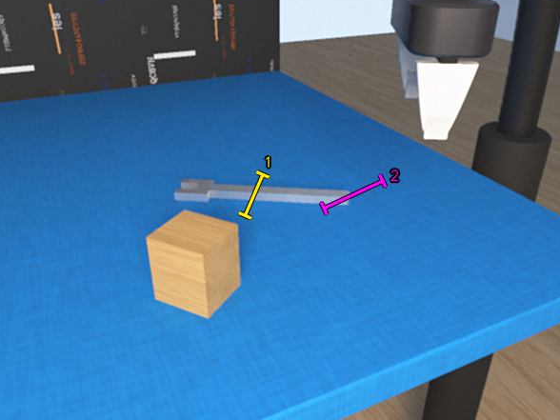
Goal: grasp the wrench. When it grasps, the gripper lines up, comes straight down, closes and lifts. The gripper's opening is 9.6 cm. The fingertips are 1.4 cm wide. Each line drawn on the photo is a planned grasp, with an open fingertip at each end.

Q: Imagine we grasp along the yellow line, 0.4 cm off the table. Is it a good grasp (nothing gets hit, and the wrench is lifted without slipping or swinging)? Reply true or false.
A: true
